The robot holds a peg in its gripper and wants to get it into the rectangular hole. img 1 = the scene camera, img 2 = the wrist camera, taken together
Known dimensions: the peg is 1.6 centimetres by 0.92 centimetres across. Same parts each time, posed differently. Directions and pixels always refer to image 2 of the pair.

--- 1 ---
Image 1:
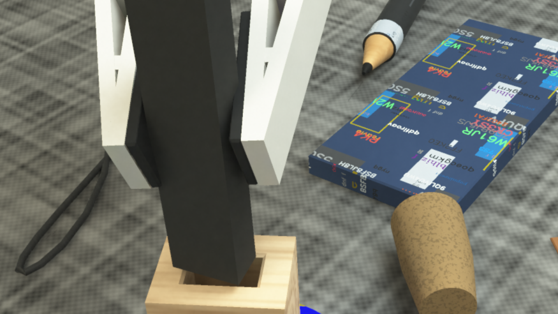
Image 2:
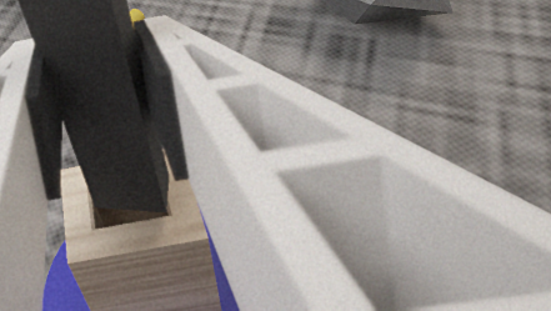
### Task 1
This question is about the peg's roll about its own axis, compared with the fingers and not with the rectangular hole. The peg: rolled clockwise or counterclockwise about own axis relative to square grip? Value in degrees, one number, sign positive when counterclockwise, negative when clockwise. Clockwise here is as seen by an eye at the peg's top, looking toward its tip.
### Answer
-17

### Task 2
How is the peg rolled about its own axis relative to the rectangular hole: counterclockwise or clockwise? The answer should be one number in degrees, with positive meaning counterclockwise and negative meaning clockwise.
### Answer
-17

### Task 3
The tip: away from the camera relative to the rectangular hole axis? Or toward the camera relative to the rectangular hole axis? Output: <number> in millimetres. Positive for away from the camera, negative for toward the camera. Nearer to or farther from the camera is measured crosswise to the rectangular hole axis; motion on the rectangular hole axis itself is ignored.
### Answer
0

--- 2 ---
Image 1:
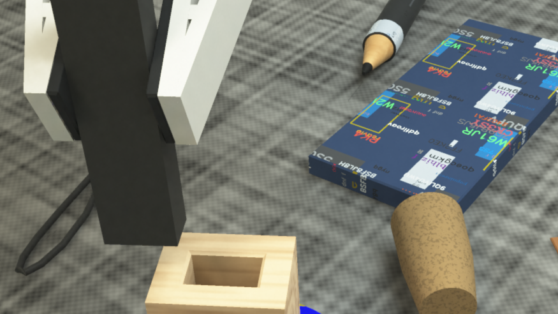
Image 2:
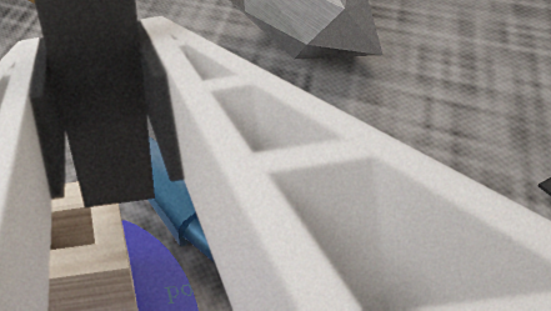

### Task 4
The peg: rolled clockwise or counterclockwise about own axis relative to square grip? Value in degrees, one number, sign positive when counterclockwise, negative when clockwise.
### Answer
0

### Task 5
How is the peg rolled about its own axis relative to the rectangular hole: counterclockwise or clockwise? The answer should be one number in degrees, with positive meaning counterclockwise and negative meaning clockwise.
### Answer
0

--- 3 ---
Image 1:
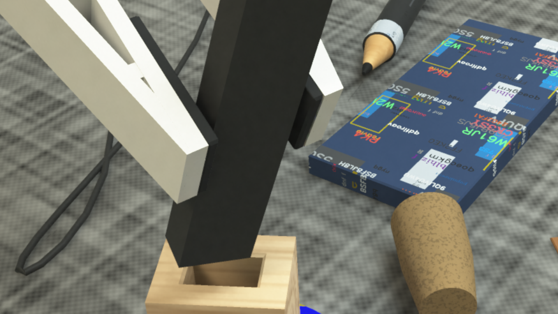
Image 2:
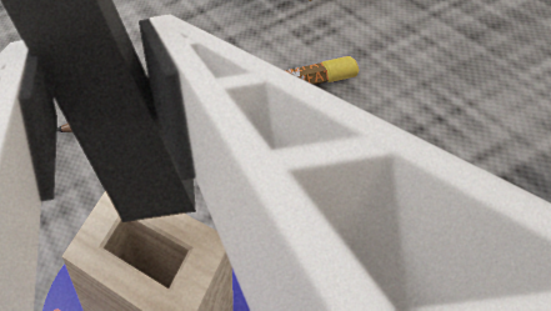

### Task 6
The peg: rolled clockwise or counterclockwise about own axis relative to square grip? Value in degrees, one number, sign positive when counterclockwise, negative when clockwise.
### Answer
-11

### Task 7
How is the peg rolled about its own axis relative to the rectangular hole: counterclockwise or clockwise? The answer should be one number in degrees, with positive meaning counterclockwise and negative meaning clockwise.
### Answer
30

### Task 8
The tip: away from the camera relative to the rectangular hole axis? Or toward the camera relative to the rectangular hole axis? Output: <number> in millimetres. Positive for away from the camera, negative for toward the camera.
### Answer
4

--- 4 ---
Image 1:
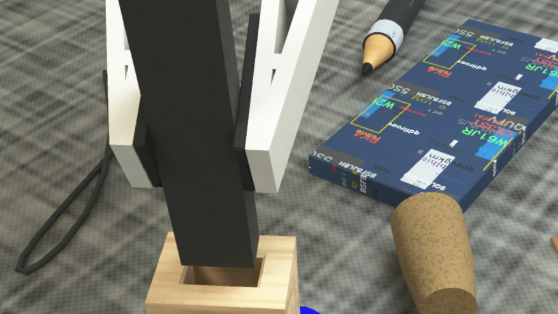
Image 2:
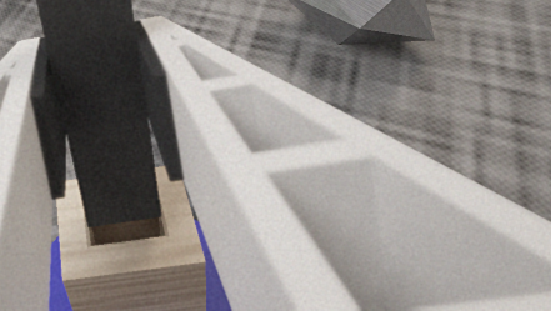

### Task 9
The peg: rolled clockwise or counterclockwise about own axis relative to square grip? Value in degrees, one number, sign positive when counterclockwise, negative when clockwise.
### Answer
0

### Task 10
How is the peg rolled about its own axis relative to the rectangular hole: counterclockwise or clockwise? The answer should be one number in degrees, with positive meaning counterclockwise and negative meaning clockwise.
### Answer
0

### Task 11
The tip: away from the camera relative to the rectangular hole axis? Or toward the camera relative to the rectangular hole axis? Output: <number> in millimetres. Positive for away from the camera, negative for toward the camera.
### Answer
0
